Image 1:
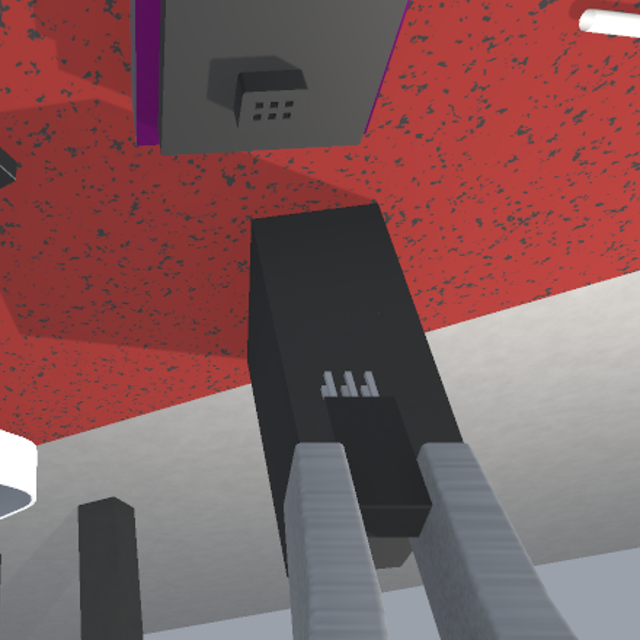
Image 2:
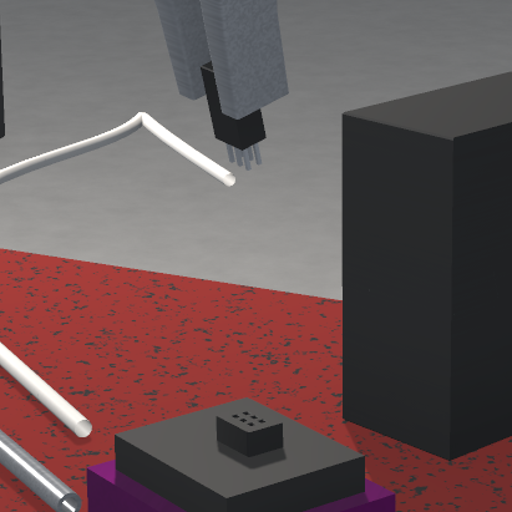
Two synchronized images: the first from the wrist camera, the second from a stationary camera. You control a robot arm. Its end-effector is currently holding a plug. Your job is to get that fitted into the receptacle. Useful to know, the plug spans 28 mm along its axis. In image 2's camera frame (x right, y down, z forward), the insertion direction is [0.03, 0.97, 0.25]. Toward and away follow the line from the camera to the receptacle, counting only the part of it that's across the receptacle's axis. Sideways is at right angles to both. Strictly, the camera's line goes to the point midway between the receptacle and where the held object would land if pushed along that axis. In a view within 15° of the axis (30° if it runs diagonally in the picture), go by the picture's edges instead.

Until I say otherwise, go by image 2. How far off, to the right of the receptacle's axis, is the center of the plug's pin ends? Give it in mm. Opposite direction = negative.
0.1
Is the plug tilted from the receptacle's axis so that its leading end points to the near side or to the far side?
Far side
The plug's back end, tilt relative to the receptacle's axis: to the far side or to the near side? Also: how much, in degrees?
Near side, 12.9°
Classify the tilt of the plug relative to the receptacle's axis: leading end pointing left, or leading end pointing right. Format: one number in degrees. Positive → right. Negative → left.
9.5
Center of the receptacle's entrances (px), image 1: (272, 111)
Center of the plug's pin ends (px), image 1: (345, 380)
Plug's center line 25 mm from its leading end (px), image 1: (380, 502)
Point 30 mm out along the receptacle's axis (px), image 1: (298, 207)
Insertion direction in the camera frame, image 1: [-0.07, -0.81, 0.58]
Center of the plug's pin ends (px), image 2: (245, 162)
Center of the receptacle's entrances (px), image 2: (249, 418)
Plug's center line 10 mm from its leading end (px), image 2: (238, 128)
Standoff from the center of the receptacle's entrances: 71.0 mm
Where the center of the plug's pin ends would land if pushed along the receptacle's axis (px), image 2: (249, 418)
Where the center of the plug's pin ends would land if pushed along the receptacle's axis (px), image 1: (272, 111)
